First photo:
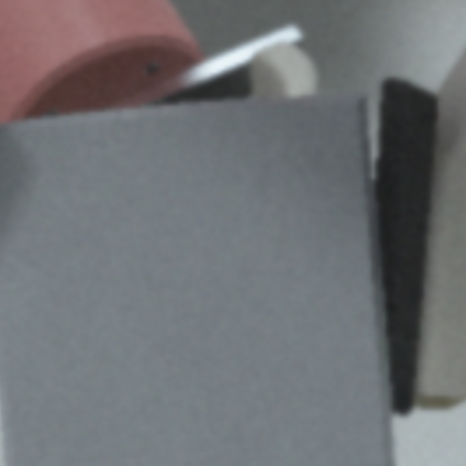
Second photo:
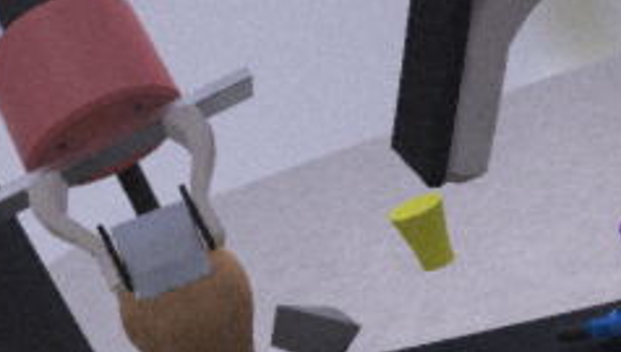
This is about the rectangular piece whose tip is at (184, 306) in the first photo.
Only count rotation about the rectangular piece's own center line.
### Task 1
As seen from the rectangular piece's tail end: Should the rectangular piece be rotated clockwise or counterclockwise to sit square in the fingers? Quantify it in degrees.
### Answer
Clockwise, 6°
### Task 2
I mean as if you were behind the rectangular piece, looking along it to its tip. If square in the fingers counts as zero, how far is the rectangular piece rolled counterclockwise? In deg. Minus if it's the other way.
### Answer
6
